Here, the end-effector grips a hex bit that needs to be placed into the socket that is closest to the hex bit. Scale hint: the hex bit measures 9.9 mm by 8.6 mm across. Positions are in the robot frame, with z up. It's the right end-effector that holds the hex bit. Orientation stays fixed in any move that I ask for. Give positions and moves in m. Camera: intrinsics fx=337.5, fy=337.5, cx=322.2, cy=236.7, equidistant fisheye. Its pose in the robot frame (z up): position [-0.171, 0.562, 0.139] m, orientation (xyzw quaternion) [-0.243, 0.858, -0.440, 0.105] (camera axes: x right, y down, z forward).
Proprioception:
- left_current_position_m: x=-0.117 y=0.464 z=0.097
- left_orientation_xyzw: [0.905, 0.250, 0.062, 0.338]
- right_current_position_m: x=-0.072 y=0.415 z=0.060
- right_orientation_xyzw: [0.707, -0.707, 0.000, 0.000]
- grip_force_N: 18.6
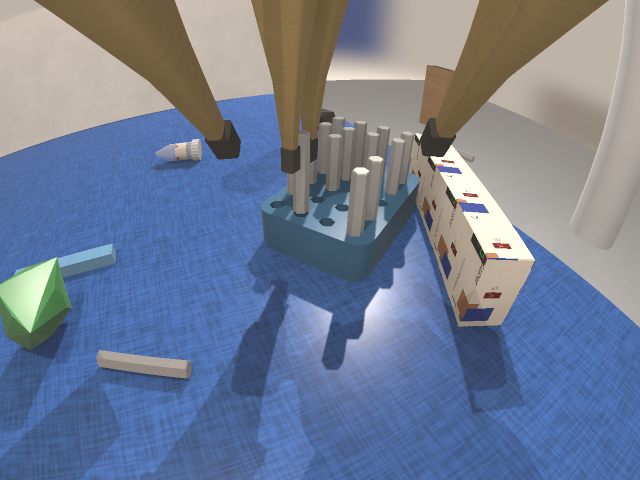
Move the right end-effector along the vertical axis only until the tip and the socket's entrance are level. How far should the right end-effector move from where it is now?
x=0.000 y=0.000 z=-0.002
